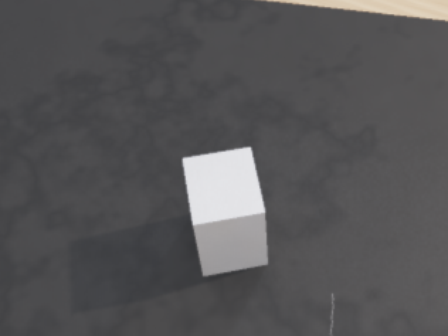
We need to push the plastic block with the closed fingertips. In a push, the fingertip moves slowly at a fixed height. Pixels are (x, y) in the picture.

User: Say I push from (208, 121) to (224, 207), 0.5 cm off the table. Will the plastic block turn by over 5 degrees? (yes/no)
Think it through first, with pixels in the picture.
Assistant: In the picture, it goes mostly down.
The center of mass is at (226, 212). Projected to the push's height, it's at (228, 231).
The push's line passes through the center of mass.
Pushing down, through the center of mass, slides it with almost no turn.
Answer: no
